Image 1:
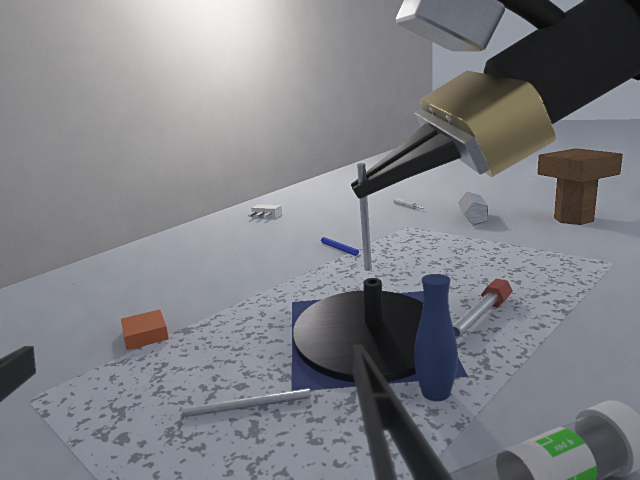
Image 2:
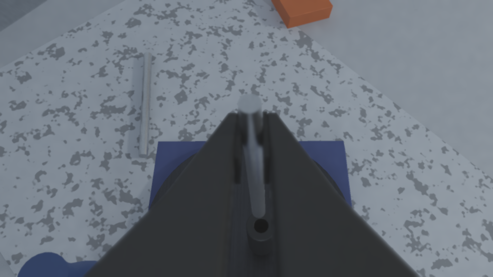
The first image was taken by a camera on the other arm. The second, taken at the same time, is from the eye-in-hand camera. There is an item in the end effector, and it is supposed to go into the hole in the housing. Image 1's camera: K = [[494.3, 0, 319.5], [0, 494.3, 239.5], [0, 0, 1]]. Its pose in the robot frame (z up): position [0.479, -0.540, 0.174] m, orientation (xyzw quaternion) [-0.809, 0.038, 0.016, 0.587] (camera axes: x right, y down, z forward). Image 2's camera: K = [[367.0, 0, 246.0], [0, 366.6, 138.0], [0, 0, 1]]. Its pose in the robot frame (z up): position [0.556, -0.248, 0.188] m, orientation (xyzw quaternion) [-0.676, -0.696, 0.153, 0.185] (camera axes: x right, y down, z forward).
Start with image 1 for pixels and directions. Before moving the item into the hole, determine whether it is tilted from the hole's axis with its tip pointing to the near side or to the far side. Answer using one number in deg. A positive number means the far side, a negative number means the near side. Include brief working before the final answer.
If it were straight, the item would be seen about 63° from end-on
It's seen about 62° from end-on
Its tail end leans 63 - 62 = 1° to the near side, so its tip points to the far side
Final answer: +1
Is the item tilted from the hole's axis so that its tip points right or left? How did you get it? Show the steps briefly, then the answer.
Tip at x=368, y=269
50 mm back along its center line: x=363, y=197
If it were straight, that would be at x=365, y=197
The difference has a component of 2.4 px left
At about 1.62 px/mm, that's 2.4 / 1.62 = 1.5 mm
Its tail end leans asin(1.5 / 50) = 2° that way, so its tip points right
Final answer: Right
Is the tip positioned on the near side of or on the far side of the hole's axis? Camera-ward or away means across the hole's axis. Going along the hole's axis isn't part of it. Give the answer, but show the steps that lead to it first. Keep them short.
Image 1: tip at x=368, y=269, hole at x=372, y=281
Image 2: tip at x=258, y=211, hole at x=261, y=225
Let g be the gap along the axis, d the offset away from image 1's camera, and s the offset to the right in image 1
s ≈ -2.7 mm
In image 1 it looks 8.3 mm out along the axis: 0.88 g + 0.47 d = 8.3
In image 2 it looks -0.8 mm across the axis (right is positive): 0.99 d - 0.14 s = -0.8
Solving: g = 10.1 mm, d = -1.2 mm
Final answer: Near side
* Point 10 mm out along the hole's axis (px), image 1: x=372, y=268
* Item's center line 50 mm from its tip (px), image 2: x=253, y=150
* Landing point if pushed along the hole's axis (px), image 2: x=258, y=218
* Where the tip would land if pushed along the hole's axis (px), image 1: x=368, y=282
